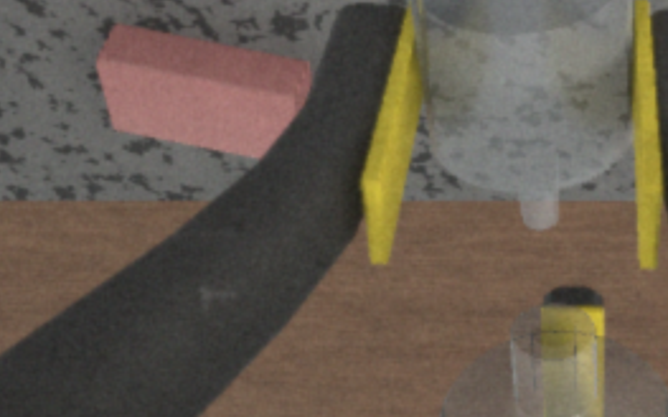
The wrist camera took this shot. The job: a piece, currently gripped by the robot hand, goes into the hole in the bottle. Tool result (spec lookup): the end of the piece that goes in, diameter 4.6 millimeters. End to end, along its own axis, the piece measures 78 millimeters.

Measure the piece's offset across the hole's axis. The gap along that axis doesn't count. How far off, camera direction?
3 mm too close to the camera.

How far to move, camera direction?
3 mm away from the camera.

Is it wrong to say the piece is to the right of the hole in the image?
Yes

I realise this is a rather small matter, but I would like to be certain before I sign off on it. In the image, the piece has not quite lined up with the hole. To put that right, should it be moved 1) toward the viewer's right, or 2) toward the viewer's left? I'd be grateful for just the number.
1
